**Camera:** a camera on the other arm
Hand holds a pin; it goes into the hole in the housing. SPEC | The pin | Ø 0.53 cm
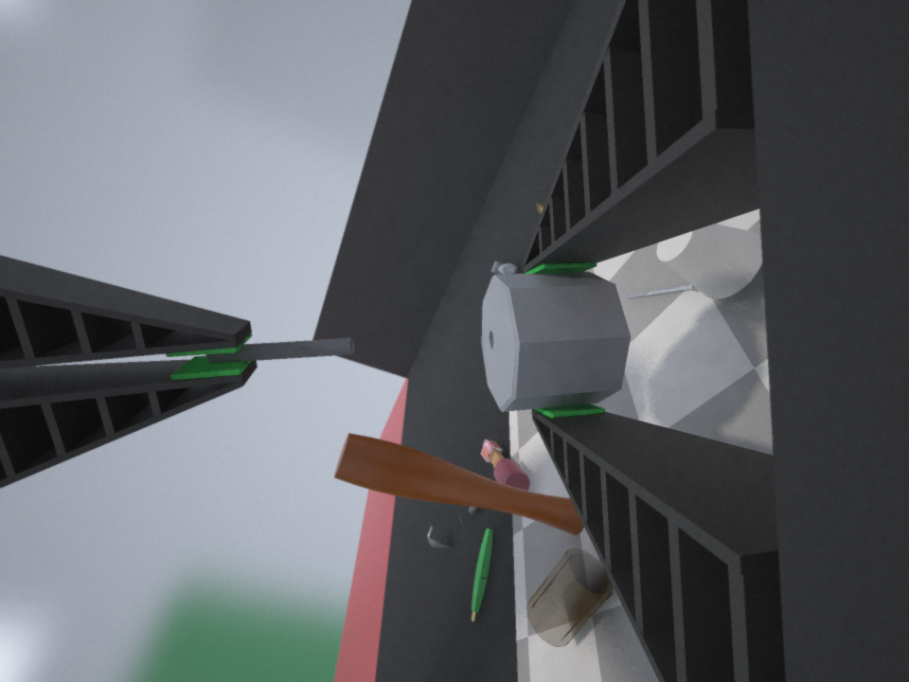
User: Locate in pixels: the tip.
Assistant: (353, 346)
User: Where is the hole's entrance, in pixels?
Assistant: (491, 340)
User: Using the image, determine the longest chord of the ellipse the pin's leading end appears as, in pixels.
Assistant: 12
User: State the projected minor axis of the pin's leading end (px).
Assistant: 1
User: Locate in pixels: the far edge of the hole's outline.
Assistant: (488, 340)
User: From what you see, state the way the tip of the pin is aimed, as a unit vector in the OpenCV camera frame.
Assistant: [0.99, -0.06, 0.15]
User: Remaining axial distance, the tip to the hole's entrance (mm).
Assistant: 45 mm
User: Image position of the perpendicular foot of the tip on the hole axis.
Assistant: (353, 348)
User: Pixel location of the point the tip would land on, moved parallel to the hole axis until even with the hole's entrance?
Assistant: (489, 338)
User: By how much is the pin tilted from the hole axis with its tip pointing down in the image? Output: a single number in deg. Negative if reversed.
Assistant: 0
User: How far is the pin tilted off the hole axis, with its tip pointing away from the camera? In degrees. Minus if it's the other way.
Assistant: 0
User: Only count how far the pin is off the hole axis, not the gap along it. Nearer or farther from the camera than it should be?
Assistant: farther
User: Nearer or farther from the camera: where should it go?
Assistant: nearer
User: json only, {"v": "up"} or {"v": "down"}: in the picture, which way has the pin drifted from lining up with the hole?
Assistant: {"v": "up"}
